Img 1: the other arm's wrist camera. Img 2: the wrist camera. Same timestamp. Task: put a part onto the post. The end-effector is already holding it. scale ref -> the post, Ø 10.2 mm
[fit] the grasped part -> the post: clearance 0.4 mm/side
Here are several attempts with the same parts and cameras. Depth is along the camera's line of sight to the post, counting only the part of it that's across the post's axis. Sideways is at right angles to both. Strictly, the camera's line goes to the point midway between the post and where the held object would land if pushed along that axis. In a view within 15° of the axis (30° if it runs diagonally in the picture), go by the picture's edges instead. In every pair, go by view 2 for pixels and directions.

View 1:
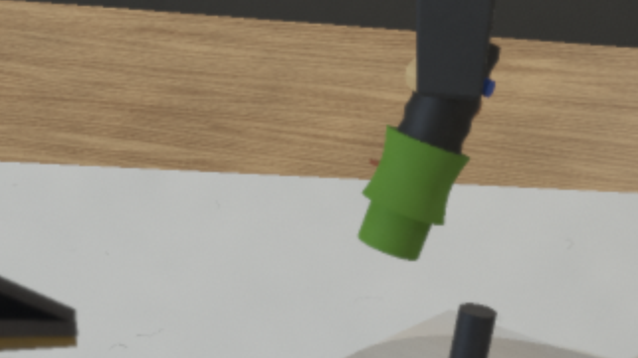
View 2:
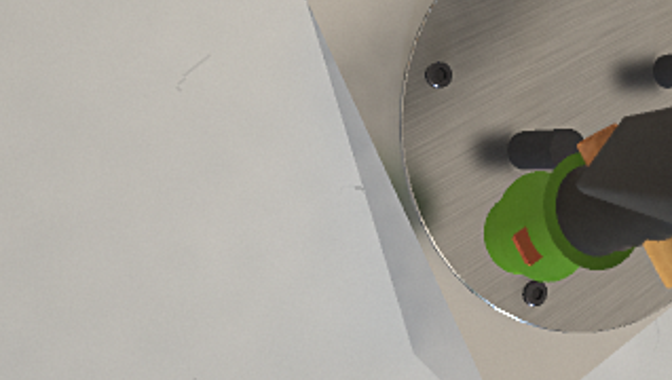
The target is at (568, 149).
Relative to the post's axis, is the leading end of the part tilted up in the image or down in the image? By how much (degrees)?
13 deg down
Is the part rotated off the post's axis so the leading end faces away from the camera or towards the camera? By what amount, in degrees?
1 deg towards
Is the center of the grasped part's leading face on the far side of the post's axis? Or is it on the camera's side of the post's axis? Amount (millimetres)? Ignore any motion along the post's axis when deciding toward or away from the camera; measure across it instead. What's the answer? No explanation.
17.5 mm to the camera's side

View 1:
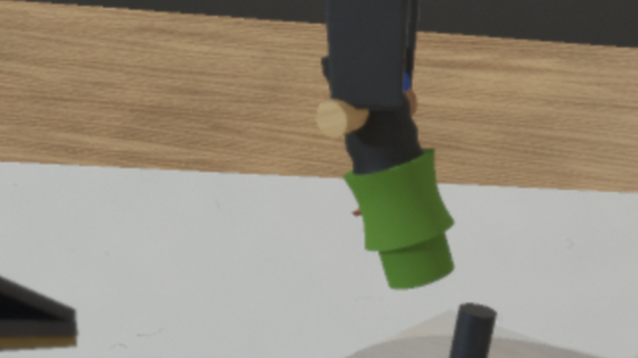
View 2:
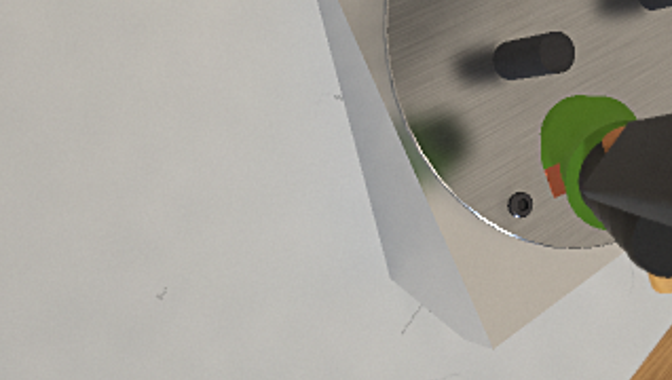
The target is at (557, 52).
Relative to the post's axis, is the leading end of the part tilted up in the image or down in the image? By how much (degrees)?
17 deg up
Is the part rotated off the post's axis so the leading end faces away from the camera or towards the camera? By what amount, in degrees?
19 deg away
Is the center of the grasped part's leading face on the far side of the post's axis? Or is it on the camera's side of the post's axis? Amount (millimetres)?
3.7 mm to the camera's side

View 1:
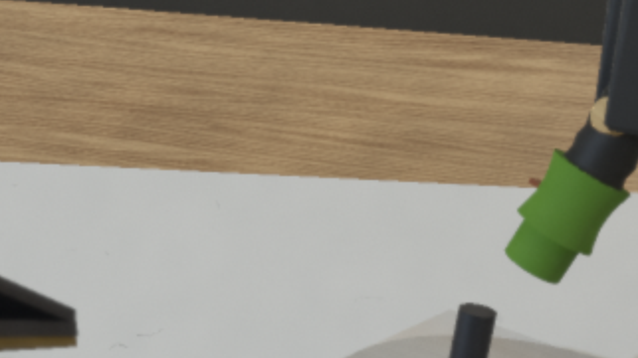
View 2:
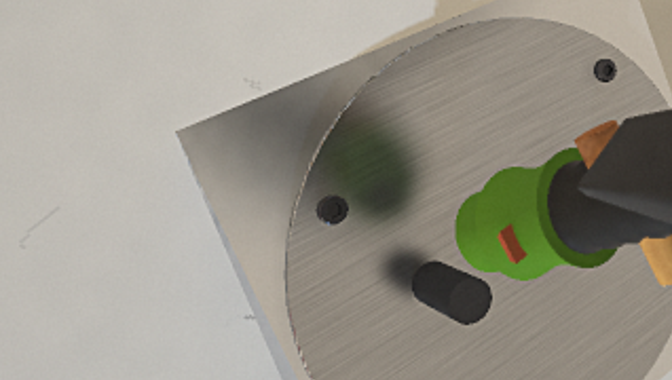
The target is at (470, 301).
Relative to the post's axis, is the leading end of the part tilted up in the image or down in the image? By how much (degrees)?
20 deg down
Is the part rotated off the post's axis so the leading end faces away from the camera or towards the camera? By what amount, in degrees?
5 deg towards
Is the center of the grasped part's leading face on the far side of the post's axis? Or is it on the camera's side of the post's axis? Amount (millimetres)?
8.6 mm to the camera's side

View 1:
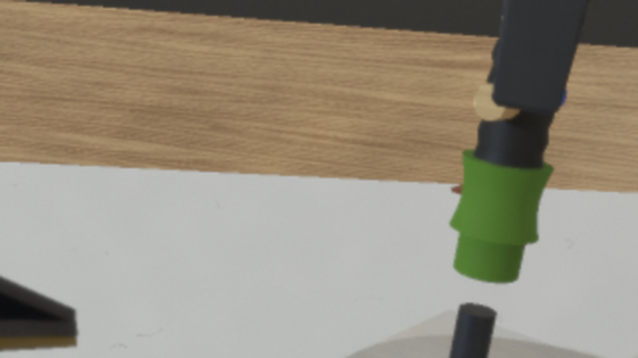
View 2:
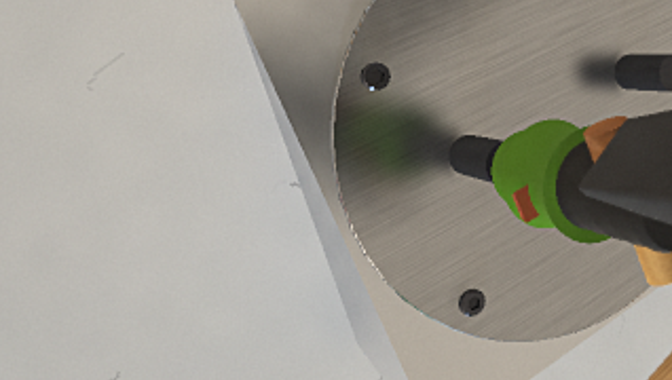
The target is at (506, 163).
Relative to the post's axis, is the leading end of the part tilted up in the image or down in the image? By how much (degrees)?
0 deg
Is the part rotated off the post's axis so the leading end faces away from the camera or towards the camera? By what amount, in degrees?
0 deg
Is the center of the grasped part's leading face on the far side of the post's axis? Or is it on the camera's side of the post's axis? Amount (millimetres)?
0.0 mm

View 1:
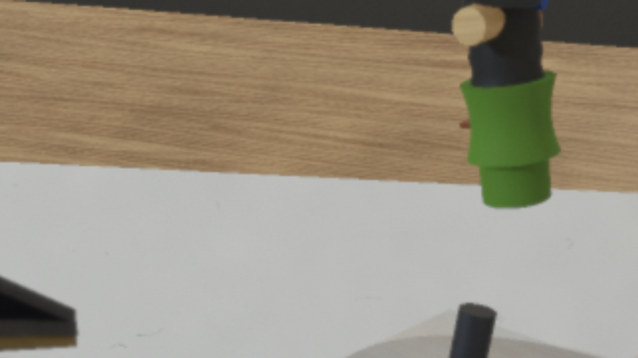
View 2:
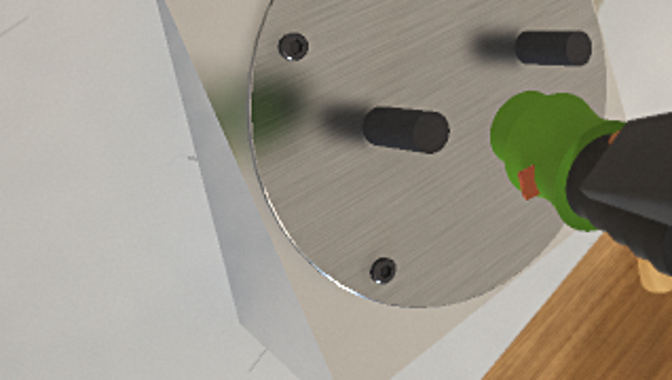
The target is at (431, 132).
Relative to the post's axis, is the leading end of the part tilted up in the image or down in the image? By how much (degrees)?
15 deg up
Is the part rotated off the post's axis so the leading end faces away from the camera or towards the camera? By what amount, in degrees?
6 deg away
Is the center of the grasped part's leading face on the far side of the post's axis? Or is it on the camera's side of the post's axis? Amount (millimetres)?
1.8 mm to the far side

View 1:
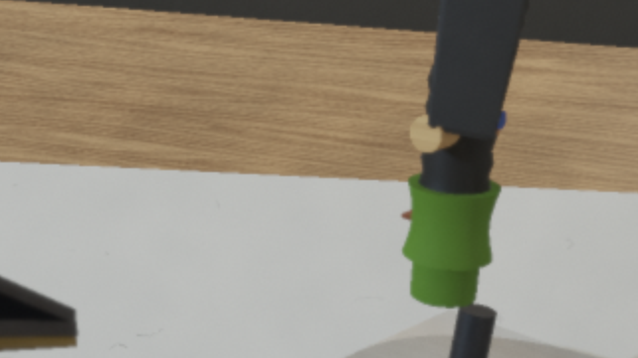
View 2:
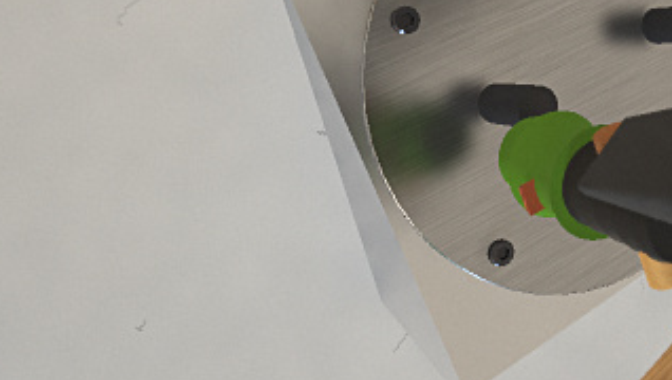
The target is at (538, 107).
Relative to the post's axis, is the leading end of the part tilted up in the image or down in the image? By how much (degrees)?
5 deg up
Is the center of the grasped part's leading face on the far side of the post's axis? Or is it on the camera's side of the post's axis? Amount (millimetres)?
1.2 mm to the camera's side
